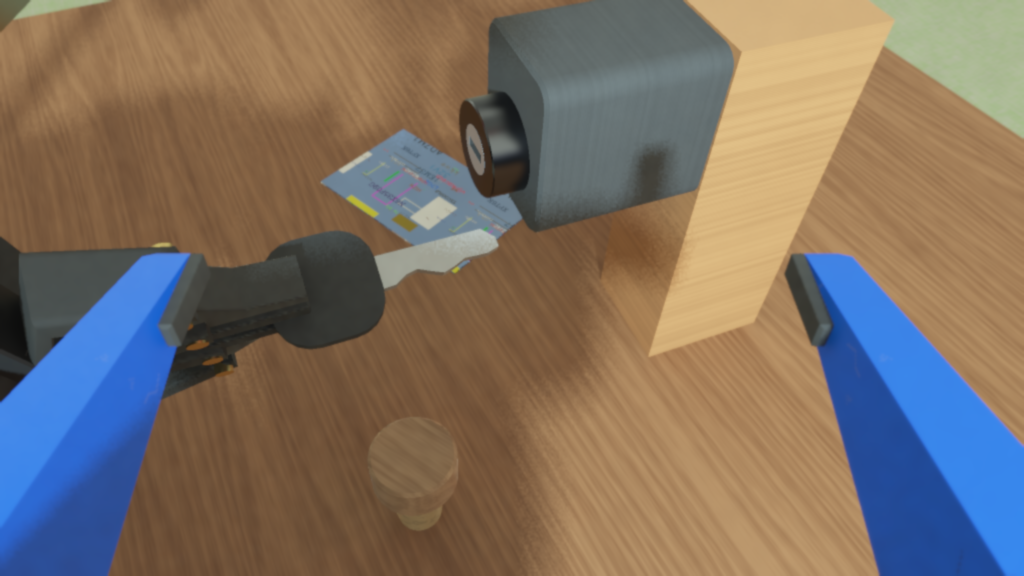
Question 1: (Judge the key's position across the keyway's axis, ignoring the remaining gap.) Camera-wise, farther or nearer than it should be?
Nearer
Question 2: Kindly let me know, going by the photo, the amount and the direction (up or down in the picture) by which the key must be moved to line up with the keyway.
Up, 24.9 mm
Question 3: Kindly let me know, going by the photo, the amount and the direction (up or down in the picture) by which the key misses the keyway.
Down, 24.9 mm
